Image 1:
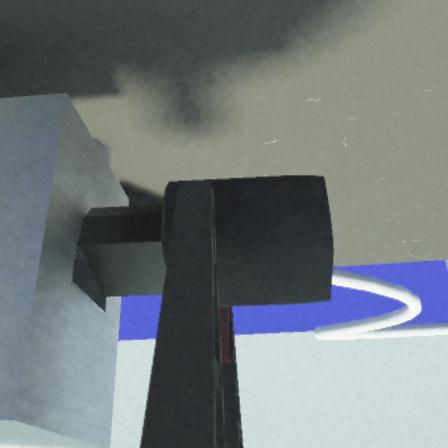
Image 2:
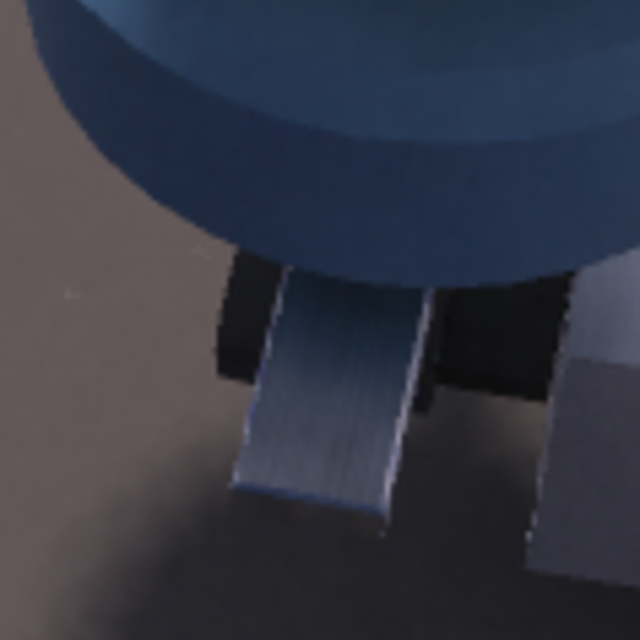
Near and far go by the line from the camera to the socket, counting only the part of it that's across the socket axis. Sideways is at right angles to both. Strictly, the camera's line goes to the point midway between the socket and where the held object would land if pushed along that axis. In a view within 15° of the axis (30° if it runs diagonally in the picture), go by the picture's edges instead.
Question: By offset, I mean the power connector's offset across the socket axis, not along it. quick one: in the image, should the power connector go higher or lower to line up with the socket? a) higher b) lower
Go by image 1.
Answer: b
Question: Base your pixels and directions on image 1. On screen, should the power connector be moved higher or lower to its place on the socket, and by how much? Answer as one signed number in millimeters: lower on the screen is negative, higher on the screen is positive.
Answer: -4 mm
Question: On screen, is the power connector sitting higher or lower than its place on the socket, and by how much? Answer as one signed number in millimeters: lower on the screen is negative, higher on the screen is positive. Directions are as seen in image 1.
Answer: +4 mm
